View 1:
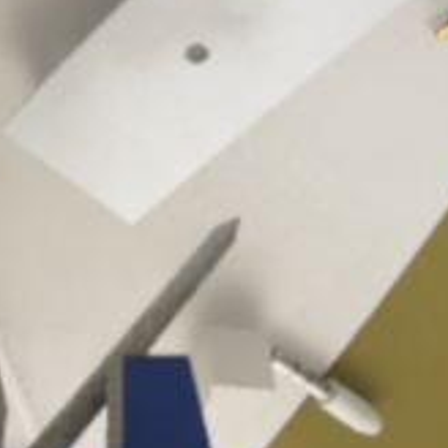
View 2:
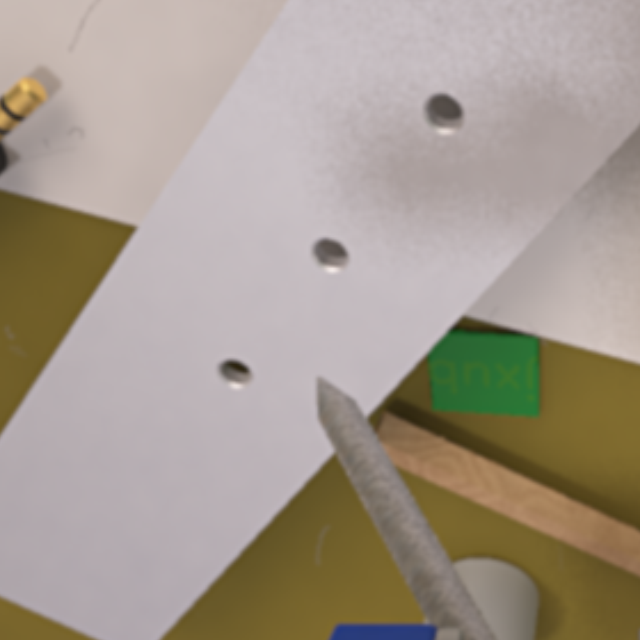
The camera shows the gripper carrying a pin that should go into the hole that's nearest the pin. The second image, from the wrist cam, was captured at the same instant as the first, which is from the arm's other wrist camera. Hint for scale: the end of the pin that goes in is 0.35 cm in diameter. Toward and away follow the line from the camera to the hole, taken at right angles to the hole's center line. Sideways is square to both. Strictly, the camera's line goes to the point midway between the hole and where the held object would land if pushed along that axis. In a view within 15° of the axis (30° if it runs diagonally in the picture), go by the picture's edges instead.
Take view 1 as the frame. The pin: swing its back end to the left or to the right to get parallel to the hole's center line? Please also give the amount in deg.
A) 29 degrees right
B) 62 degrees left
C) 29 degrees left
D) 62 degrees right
A
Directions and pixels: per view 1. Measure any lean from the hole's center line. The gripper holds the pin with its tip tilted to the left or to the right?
The tip is tilted to the right.
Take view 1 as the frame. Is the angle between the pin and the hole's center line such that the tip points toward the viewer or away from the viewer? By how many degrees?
9 degrees away
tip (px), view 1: (239, 216)
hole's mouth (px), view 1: (197, 54)
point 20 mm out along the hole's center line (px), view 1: (204, 100)
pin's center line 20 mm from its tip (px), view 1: (172, 299)
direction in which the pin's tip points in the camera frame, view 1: [0.49, -0.57, 0.66]
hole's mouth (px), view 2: (443, 113)
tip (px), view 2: (319, 379)
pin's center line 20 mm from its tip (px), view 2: (400, 521)
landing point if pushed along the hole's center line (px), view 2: (425, 114)
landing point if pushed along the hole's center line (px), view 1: (208, 54)
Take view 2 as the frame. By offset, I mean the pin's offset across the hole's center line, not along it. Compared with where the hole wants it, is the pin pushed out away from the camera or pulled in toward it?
Pushed out
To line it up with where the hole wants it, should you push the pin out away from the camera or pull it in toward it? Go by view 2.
Pull in
